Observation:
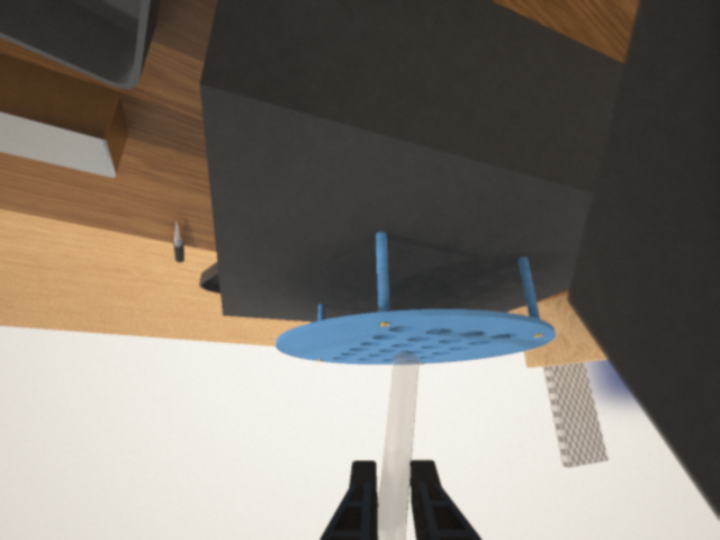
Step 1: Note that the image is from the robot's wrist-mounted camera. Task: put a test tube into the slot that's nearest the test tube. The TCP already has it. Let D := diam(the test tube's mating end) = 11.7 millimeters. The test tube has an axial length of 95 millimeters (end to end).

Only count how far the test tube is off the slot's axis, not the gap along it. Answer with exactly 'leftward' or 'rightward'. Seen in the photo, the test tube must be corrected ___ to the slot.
leftward

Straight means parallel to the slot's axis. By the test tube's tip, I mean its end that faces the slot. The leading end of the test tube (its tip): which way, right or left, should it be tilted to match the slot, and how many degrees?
Left, 8.7°

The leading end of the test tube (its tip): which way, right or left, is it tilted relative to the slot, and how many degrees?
Right, 8.7°
